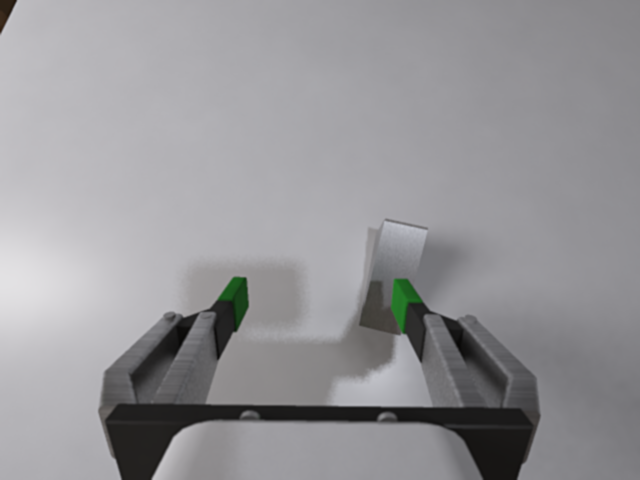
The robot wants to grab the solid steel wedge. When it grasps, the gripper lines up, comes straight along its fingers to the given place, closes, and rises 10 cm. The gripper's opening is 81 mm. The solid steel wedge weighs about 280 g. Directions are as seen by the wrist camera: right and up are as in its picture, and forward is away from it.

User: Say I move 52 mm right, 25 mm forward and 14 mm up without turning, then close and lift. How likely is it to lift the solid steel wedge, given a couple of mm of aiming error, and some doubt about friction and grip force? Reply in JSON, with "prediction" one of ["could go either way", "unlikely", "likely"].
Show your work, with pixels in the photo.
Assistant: Open fingertips: (337, 264) and (461, 265)
Their height above the table: 27 mm
Way in: clear.
Between the pads: nothing. They close 3 mm short of it.
Answer: {"prediction": "unlikely"}
